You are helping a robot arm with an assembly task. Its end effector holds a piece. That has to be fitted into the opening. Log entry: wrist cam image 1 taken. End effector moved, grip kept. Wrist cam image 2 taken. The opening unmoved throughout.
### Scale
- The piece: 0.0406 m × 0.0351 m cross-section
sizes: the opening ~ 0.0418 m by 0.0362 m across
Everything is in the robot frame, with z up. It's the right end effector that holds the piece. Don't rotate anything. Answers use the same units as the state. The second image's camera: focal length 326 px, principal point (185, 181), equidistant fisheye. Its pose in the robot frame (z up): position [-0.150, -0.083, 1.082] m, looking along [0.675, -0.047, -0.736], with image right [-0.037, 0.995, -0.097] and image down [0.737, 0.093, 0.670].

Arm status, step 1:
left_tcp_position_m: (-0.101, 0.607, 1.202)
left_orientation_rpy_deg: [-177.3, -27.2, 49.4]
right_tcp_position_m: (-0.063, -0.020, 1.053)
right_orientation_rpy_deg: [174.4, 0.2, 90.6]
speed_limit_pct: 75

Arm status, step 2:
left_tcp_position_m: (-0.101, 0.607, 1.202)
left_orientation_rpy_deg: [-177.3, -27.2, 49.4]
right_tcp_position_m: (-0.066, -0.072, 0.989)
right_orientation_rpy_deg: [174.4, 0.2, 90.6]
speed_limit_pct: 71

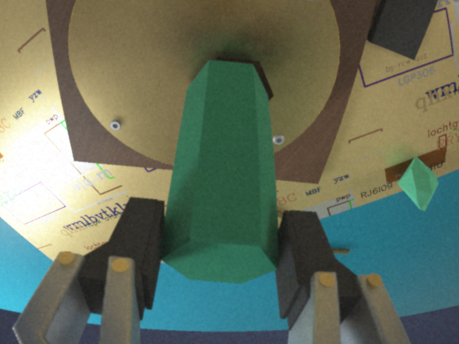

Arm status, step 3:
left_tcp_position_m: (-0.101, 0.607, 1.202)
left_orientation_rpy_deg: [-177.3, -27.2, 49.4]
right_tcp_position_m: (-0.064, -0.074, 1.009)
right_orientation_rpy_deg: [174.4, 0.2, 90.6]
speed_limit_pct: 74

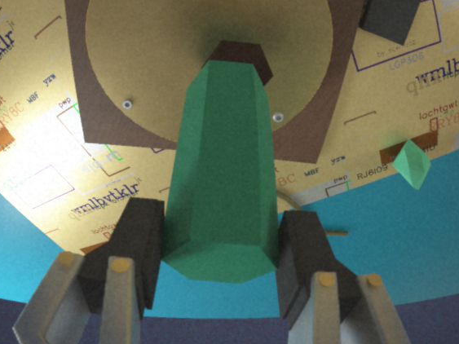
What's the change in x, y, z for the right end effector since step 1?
(-0.001, -0.054, -0.044)
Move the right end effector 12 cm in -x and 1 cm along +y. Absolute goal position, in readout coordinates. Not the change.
(-0.184, -0.064, 1.009)
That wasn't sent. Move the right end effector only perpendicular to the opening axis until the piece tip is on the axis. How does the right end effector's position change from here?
(0.000, 0.006, 0.000)
